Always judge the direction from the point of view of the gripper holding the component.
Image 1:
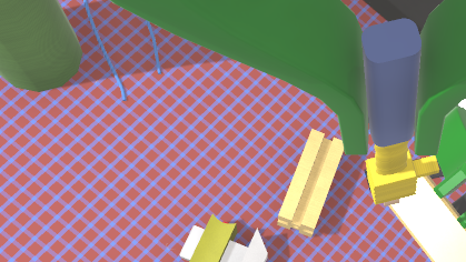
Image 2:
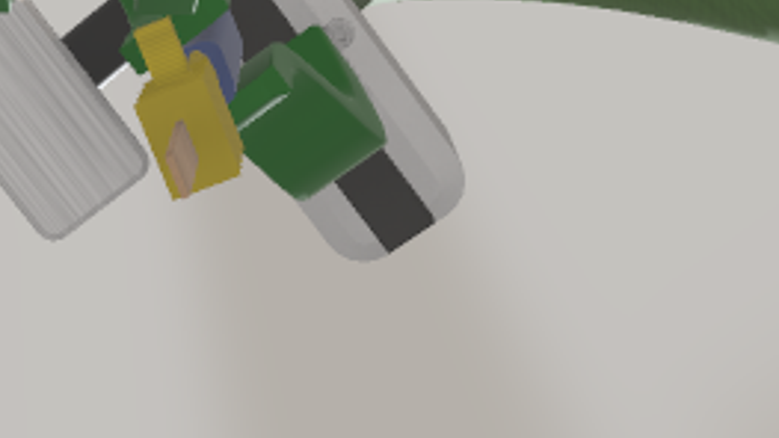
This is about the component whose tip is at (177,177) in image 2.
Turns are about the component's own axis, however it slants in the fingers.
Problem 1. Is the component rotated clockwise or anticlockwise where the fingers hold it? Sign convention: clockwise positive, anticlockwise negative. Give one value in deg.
-15
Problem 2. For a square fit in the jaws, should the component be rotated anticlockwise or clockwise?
clockwise
